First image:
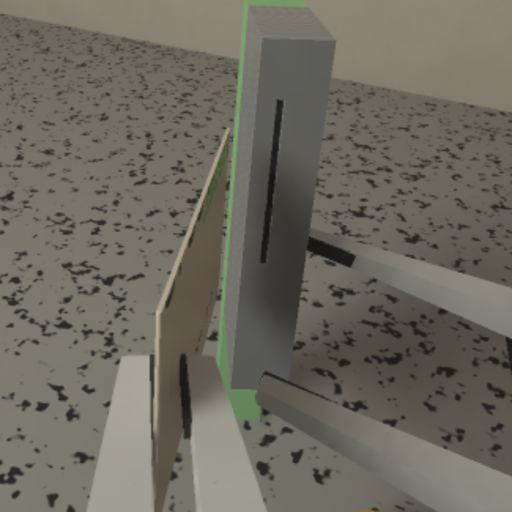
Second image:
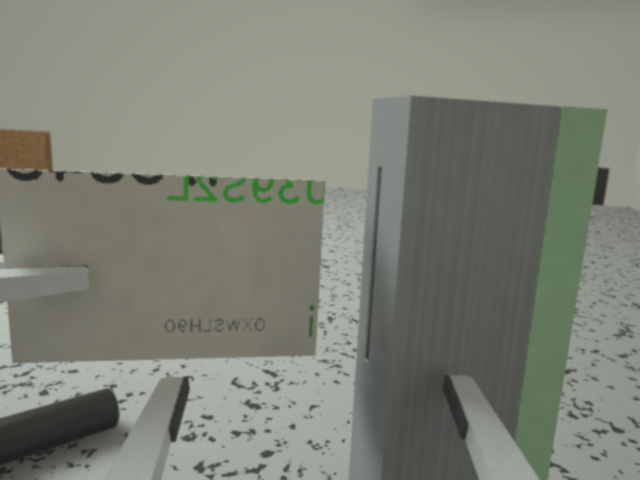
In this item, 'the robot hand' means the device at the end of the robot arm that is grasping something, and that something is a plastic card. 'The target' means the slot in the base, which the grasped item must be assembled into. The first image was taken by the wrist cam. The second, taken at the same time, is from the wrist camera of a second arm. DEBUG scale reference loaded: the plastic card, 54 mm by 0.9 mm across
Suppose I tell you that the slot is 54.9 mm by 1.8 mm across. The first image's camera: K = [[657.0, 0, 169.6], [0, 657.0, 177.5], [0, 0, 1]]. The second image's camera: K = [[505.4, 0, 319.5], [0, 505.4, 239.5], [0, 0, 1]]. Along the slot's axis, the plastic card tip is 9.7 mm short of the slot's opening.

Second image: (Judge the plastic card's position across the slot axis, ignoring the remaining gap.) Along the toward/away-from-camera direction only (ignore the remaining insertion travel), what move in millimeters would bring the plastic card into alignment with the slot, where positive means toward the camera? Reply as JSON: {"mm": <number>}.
{"mm": 16}

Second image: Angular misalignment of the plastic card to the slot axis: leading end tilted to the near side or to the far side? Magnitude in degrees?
10° to the near side

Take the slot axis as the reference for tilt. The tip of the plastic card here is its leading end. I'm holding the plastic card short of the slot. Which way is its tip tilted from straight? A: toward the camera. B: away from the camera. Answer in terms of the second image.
A

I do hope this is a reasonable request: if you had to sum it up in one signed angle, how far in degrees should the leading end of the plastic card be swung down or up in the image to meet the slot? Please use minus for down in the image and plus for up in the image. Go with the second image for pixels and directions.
+4°

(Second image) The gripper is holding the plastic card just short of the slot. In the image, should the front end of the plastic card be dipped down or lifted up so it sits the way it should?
up
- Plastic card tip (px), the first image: (222, 214)
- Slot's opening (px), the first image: (271, 187)
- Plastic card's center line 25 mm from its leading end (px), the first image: (209, 258)
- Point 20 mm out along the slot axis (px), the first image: (279, 219)
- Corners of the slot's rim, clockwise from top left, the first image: (277, 102), (283, 102), (266, 262), (260, 262)
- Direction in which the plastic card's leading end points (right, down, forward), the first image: [0.21, -0.41, 0.89]
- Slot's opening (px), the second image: (372, 267)
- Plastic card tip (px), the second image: (320, 271)
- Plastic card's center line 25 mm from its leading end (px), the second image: (235, 270)
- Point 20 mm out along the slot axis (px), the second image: (304, 272)
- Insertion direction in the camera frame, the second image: [0.94, -0.04, 0.35]
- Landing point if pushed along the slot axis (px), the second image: (350, 269)
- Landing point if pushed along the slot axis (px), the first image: (220, 198)

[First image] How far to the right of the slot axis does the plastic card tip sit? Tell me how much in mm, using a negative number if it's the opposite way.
-16

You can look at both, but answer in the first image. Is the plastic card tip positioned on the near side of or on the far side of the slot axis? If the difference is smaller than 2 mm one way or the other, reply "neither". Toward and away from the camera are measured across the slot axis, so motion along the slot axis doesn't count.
neither

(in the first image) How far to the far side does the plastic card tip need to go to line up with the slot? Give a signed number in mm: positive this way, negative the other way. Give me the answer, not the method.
-1
